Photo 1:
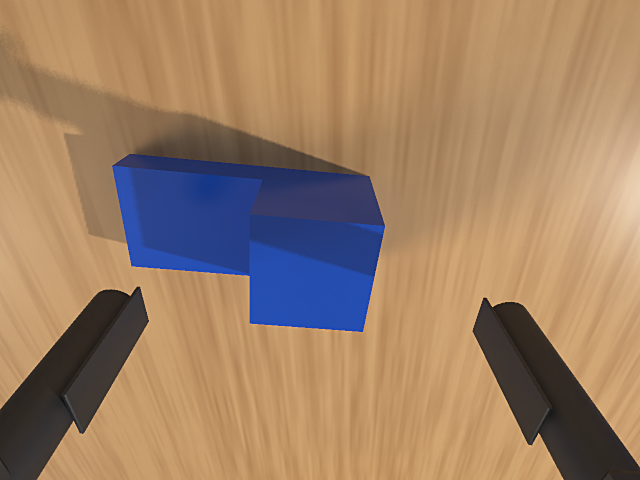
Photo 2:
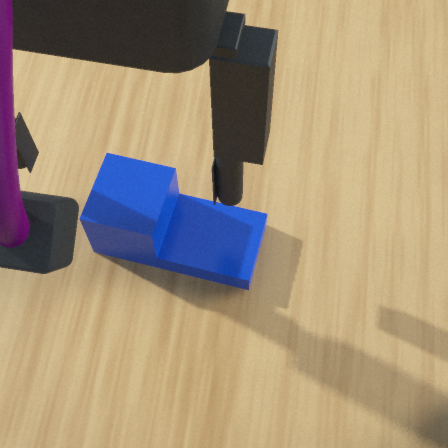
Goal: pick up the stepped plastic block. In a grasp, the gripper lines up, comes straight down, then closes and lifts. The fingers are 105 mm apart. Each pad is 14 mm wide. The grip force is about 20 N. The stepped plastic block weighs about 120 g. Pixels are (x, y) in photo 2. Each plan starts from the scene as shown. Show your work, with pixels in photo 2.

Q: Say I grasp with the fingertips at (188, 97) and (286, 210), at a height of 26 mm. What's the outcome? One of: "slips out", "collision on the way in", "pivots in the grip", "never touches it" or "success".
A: Way in: clear.
Between the pads: nothing. They close 11 mm short of it.
Answer: never touches it

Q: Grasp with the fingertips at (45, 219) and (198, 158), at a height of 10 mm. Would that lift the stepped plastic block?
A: Way in: clear.
The fingers overlap it by 35 mm from their tips.
They meet a corner or a slope.
That's too steep for friction to hold.
Answer: No.

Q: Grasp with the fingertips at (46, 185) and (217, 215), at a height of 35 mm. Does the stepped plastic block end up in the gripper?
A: Way in: clear.
The fingers overlap it by 10 mm from their tips.
Width at the pads: 43 mm
Once gripped, the pads press on it head-on.
Weight: about 120 g
Center of mass: (158, 220), 15 mm horizontally from the middle of where it's gripped
The pads can hold that.
Answer: Yes

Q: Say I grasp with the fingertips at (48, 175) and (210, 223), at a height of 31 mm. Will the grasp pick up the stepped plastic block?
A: Way in: clear.
The fingers overlap it by 14 mm from their tips.
Width at the pads: 43 mm
Once gripped, the pads press on it head-on.
Weight: about 120 g
Center of mass: (158, 220), 16 mm horizontally from the middle of where it's gripped
The pads can hold that.
Answer: Yes.

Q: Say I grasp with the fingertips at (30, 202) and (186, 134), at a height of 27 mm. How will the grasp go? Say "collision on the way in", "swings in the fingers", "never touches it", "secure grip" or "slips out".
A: Way in: clear.
The fingers overlap it by 18 mm from their tips.
They meet a corner or a slope.
That's too steep for friction to hold.
Answer: slips out

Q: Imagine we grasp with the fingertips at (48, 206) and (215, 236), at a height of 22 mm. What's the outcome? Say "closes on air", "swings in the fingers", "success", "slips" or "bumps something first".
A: Way in: clear.
The fingers overlap it by 23 mm from their tips.
Width at the pads: 43 mm
Once gripped, the pads press on it head-on.
Weight: about 120 g
Center of mass: (158, 220), 17 mm horizontally from the middle of where it's gripped
The pads can hold that.
Answer: success
